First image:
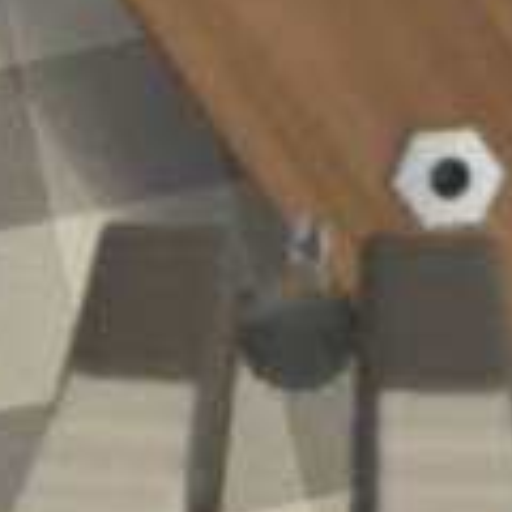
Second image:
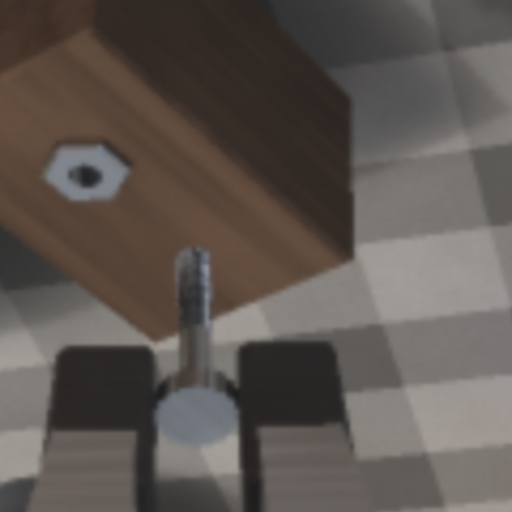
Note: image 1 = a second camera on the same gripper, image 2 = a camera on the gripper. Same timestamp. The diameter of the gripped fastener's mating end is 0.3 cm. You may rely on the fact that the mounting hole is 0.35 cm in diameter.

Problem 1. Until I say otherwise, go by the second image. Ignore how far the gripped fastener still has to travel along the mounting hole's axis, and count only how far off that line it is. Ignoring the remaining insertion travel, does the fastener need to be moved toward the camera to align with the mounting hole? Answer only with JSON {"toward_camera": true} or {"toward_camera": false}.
{"toward_camera": false}
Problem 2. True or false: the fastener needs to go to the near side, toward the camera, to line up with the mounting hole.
False
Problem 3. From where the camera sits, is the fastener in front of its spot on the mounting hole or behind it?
in front
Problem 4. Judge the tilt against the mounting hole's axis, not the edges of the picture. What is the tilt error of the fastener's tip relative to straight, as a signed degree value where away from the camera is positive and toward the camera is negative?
+11°
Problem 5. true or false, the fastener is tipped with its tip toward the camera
false
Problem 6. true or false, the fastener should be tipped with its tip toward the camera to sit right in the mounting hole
true
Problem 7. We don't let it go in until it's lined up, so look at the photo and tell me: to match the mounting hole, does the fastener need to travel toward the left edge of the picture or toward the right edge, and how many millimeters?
Toward the left edge, 11.1 mm
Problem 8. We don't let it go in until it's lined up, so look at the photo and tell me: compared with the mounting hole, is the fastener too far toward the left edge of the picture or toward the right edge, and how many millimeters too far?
Toward the right edge, 11.1 mm
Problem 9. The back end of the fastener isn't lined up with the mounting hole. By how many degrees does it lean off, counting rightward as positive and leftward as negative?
+3°
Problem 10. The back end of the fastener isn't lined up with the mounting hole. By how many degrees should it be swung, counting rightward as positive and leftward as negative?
-3°
